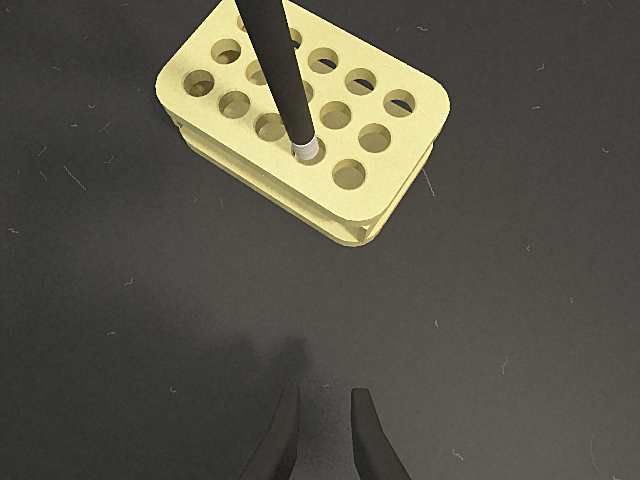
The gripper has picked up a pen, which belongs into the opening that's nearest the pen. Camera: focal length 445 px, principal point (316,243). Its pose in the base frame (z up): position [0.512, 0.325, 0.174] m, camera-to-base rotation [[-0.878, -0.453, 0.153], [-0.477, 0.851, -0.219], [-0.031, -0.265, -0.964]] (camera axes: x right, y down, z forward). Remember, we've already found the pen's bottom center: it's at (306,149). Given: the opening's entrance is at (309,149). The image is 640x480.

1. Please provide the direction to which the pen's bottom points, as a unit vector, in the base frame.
[-0.03, -0.10, -0.99]
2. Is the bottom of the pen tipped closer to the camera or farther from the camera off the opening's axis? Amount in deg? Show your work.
Bottom at (306,149)
50 mm back along its center line: (279,64)
If it were straight, that would be at (296,49)
The difference has a component of 12.4 px closer to the camera
At about 3.63 px/mm, that's 12.4 / 3.63 = 3.4 mm
Its top leans asin(3.4 / 50) = 4° that way, so its bottom points farther from the camera
Answer: farther, 4 degrees
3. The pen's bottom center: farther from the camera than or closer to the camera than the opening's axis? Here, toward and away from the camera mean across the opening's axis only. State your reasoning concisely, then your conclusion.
Bottom at (306,149), opening at (309,149)
Gap along the axis ≈ 2.2 mm
Pushed straight in, it lands at (307,152)
Its miss has a component of 2.9 px closer to the camera
Scale that way ≈ 2.61 px/mm
Offset = 2.9 / 2.61 = 1.1 mm
Answer: closer
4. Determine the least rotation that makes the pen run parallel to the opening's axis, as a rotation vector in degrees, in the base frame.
[6, -2, 0]
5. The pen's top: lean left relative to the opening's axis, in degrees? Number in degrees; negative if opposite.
5
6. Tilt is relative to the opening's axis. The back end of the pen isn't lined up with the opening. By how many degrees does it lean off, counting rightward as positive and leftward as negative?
-5°
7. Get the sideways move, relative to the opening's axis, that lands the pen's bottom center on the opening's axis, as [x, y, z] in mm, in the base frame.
[-0.1, -1.4, 0.0]
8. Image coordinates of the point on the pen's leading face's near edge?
(307,158)
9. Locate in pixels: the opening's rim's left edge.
(292,150)
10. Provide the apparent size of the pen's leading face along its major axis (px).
19 px
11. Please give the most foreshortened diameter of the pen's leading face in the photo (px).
17 px
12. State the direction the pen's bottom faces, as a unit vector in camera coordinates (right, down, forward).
[0.11, 0.19, 0.98]
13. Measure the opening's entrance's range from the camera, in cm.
15.9 cm
